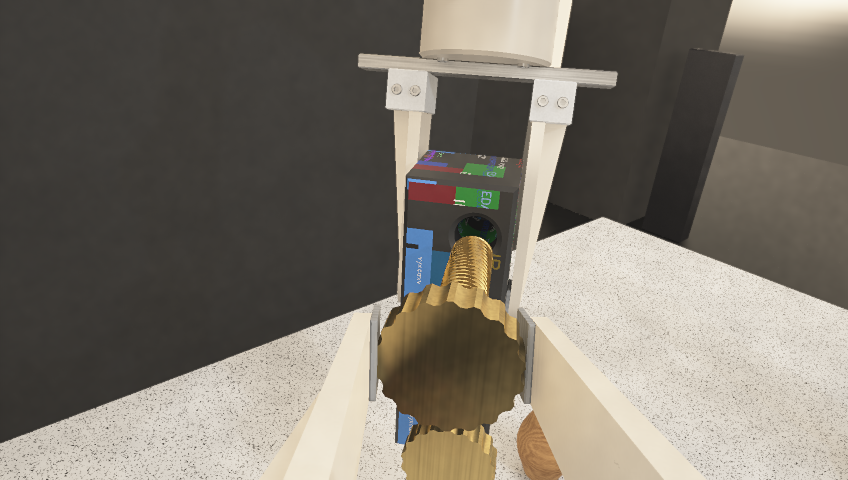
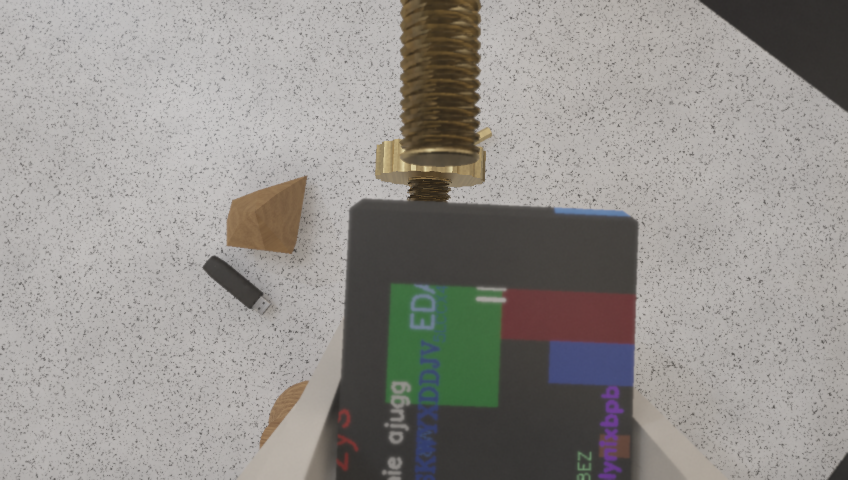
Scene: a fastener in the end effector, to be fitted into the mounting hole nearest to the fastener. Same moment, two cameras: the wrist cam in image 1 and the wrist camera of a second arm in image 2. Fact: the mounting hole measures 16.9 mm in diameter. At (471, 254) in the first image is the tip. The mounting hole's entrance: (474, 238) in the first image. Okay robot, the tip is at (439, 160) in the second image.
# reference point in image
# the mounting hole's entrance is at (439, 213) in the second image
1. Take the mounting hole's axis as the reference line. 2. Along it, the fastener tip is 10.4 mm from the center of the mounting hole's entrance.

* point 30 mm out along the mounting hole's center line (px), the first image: (464, 270)
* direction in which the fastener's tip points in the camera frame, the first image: [0.16, -0.36, 0.92]
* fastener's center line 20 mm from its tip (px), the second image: (440, 58)
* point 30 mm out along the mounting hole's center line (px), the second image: (446, 56)
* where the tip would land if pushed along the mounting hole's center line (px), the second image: (437, 214)
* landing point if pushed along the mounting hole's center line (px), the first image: (475, 244)

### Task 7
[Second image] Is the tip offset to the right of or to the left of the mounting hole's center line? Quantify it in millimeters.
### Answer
0 mm

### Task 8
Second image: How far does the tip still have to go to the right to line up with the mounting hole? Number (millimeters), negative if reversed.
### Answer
0

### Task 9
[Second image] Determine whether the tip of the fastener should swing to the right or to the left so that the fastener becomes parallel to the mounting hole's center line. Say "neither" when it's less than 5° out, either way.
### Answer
neither

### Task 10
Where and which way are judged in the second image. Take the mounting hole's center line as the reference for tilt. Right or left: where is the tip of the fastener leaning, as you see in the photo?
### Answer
right

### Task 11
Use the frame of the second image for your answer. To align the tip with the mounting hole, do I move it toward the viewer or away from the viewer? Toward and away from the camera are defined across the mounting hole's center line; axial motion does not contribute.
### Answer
toward

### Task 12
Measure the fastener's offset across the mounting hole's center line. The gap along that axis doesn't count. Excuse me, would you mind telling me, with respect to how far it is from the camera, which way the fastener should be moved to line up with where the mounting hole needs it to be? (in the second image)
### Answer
Nearer the camera

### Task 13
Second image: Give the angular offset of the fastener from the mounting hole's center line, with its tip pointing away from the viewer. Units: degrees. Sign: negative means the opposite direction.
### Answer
1

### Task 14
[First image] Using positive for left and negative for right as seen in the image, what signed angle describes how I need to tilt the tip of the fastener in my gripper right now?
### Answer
-2°
